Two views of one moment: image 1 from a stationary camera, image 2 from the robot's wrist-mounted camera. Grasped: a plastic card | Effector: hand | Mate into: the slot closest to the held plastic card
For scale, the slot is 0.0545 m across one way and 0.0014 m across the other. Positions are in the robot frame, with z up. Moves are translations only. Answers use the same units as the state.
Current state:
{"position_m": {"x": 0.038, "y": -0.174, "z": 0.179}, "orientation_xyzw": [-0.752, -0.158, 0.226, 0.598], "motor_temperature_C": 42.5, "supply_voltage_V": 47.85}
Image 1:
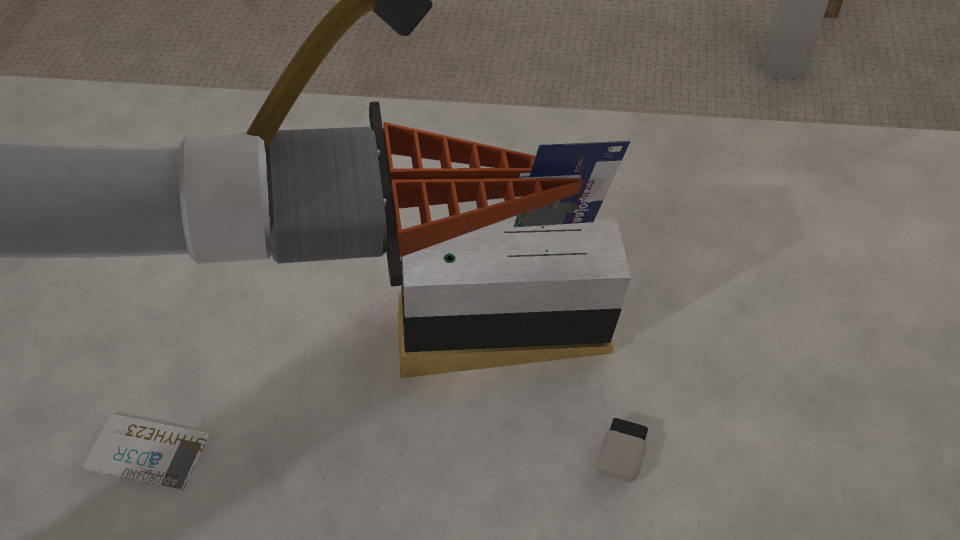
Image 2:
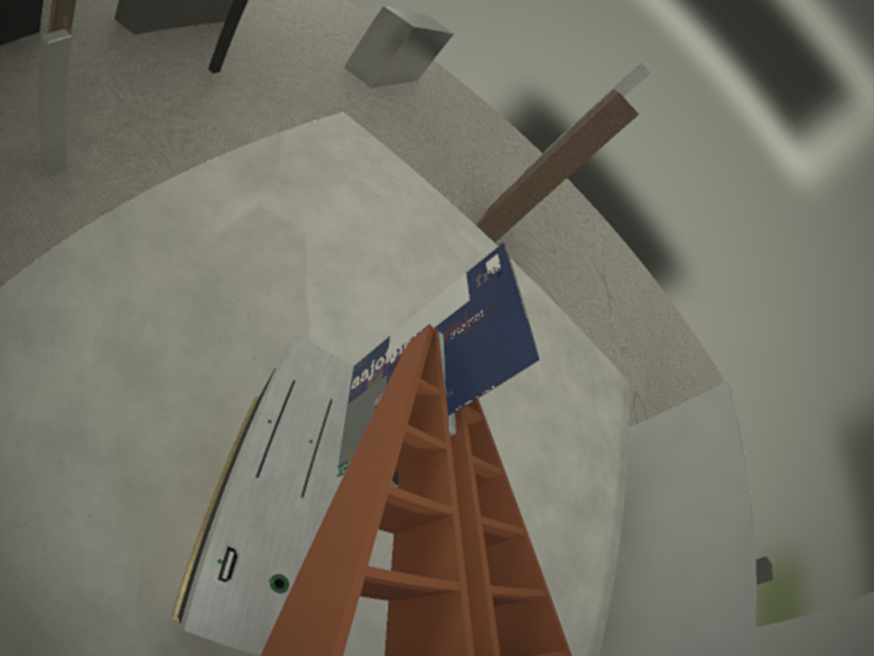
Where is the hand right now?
{"x": 0.038, "y": -0.174, "z": 0.179}
